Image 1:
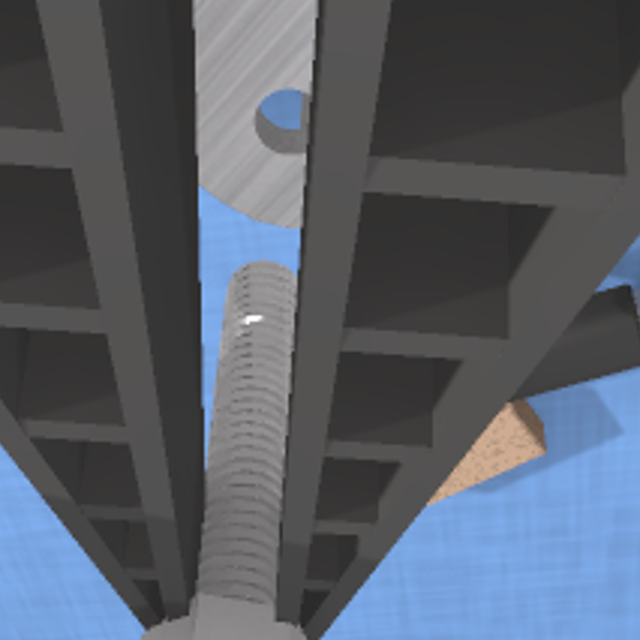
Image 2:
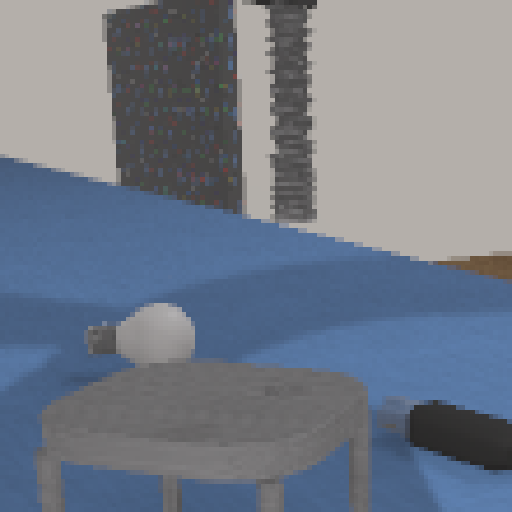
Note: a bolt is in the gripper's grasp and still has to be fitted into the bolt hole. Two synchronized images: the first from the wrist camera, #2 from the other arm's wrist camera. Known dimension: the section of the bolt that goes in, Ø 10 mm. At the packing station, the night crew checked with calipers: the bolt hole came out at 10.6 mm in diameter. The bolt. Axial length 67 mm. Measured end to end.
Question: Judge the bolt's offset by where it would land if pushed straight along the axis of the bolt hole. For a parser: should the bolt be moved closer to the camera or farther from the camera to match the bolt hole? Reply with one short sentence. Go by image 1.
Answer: It should be moved closer to the camera.

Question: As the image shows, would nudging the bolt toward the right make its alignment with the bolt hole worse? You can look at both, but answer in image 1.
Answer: No

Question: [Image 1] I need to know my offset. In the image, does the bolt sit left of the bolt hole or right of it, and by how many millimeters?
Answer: Left of it, 1.6 mm

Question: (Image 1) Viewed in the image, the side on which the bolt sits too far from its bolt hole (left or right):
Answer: Left
